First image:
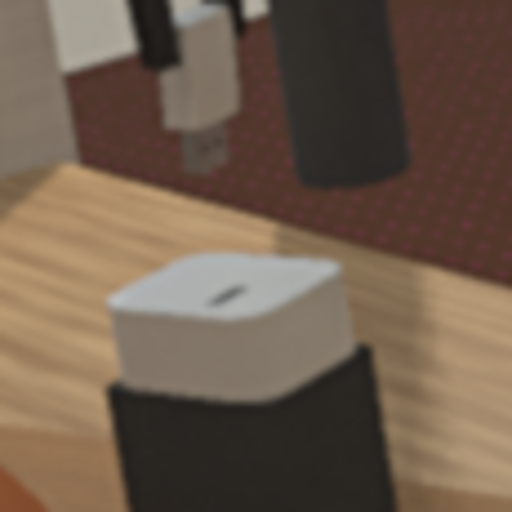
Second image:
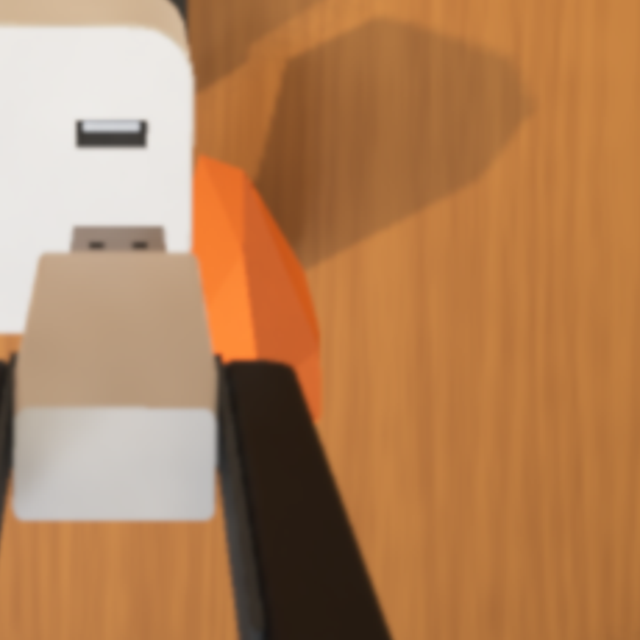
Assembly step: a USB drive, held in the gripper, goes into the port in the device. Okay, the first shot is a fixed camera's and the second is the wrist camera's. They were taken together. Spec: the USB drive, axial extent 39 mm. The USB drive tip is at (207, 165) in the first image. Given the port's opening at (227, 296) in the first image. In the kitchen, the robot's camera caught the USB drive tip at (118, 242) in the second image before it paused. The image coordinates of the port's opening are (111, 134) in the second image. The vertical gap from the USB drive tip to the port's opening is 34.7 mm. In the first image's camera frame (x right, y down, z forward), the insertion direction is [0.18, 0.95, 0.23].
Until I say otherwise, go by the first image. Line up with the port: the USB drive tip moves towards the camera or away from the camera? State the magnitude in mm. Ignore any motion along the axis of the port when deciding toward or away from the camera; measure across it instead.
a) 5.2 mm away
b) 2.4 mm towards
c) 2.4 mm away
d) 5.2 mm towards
c

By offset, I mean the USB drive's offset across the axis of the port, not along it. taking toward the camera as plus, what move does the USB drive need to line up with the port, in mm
-2.4 mm

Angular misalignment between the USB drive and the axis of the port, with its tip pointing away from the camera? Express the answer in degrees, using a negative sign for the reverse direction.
3.9

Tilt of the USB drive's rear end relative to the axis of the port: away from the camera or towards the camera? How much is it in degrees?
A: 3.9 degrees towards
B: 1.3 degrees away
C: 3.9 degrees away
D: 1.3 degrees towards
A

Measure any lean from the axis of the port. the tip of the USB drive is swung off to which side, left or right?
left

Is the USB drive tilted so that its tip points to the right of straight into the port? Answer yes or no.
no

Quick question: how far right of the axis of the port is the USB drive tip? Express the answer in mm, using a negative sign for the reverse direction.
0.5

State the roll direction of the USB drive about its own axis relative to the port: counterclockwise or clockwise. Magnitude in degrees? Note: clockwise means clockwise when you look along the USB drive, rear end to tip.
0.0 degrees

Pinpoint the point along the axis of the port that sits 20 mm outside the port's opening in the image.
(214, 220)

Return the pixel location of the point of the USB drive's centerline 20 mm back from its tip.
(199, 88)

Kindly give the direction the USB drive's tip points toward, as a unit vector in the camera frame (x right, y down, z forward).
[0.11, 0.95, 0.30]

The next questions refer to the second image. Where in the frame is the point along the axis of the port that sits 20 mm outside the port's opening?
(108, 197)

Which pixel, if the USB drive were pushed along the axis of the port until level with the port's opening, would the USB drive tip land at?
(120, 122)

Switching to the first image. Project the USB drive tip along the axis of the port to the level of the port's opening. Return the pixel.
(230, 298)
